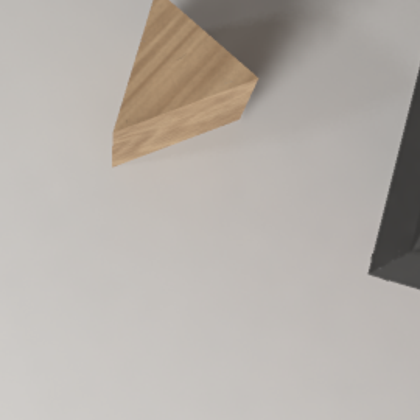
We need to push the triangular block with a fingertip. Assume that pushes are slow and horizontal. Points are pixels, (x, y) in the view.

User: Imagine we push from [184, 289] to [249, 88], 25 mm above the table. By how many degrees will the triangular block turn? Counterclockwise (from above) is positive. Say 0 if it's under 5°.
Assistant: 40
